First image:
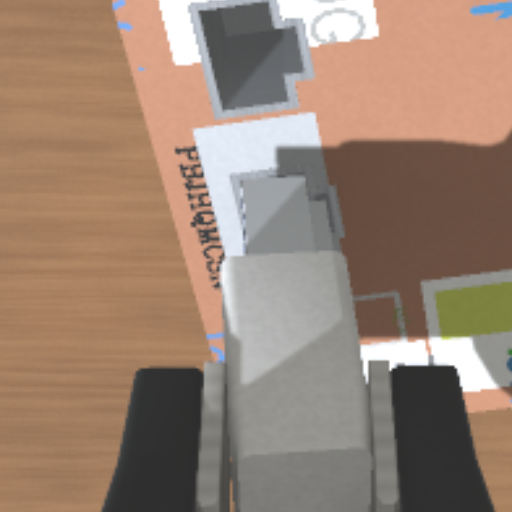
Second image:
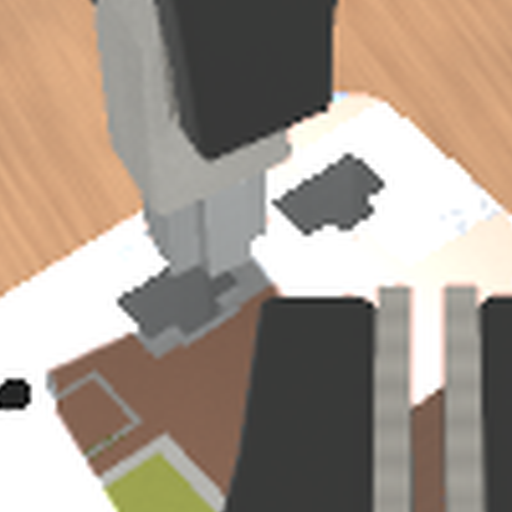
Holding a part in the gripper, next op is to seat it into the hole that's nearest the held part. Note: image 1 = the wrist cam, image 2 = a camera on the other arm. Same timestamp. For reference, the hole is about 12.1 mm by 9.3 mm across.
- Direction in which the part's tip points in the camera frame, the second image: [-0.05, 0.61, 0.79]
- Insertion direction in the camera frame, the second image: [-0.01, 0.65, 0.76]
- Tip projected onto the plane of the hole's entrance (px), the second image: (212, 269)

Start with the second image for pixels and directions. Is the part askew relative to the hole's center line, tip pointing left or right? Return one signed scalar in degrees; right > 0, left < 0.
-2
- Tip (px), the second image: (207, 234)
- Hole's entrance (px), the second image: (176, 291)
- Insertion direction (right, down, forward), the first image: [-0.03, -0.65, 0.76]
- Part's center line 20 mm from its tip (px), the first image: (287, 346)

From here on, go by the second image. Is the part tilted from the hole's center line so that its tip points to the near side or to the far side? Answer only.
Far side

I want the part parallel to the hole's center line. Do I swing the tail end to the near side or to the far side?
Far side
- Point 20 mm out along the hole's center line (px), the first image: (280, 340)
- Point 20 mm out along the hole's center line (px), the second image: (158, 174)
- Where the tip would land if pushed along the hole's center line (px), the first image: (274, 185)
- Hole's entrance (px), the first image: (281, 219)

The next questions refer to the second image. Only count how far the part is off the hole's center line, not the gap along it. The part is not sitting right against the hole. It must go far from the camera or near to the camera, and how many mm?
Near to the camera, by 2.3 mm.
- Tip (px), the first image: (273, 220)
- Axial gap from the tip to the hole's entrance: 6.3 mm

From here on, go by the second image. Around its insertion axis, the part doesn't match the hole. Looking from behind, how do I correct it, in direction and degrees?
Counter-clockwise by 9°

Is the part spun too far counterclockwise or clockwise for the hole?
Clockwise
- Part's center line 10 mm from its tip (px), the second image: (203, 179)
